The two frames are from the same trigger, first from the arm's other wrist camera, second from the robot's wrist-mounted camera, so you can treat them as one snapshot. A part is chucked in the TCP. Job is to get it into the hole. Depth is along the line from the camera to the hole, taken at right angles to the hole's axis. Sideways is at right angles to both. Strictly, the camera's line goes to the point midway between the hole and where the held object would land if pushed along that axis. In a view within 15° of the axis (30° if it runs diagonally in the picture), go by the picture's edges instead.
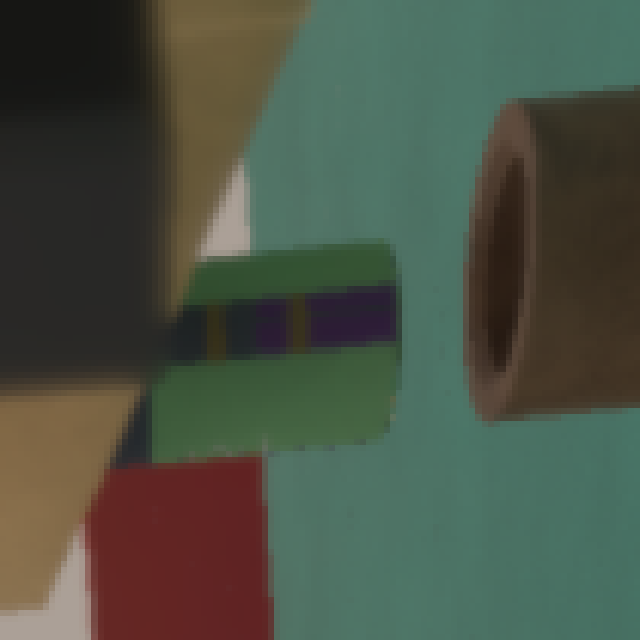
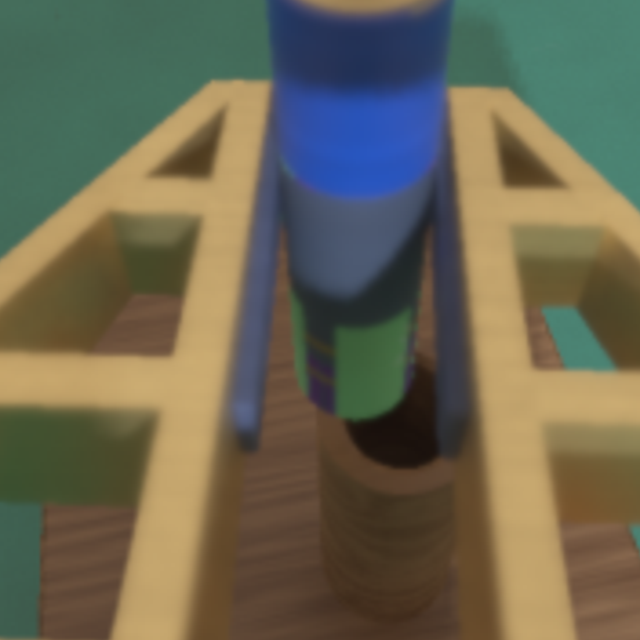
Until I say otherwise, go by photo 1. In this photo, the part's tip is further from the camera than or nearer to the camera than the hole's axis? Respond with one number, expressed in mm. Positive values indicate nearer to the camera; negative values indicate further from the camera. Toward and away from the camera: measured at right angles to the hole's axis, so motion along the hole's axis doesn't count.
+3.3

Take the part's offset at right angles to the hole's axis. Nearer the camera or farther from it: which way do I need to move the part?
Farther from it.

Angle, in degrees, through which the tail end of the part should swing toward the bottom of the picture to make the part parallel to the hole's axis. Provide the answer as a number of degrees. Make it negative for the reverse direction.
0

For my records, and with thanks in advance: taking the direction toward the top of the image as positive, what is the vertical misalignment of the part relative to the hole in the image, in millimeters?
-3.2 mm

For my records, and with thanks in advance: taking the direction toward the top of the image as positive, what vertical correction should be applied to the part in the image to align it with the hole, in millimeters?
+3.2 mm
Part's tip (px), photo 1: [385, 342]
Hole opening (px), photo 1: [496, 269]
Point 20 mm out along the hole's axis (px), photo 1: [176, 301]
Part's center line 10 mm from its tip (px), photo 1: [223, 359]
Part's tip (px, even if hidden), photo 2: [354, 366]
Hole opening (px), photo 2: [401, 408]
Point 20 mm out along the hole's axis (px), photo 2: [414, 291]
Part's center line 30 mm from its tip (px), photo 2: [357, 135]
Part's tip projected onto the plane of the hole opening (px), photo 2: [352, 405]
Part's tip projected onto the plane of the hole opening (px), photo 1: [506, 331]

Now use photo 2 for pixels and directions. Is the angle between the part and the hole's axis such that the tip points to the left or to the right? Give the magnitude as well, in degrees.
0°
